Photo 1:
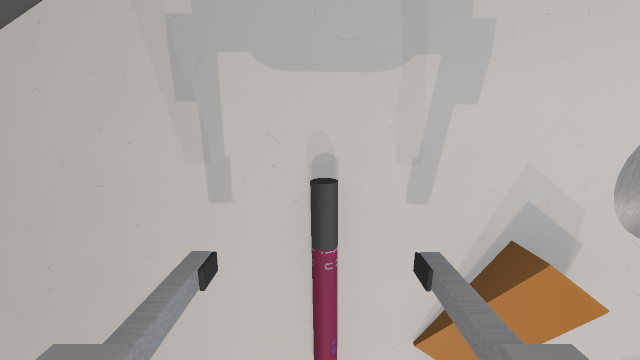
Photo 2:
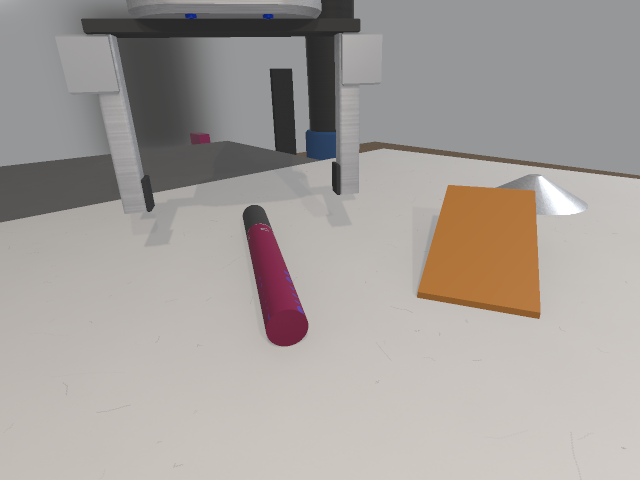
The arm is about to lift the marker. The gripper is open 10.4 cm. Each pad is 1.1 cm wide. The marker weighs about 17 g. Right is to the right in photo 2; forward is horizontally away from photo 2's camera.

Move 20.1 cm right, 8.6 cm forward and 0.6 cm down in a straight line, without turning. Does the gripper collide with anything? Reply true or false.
false
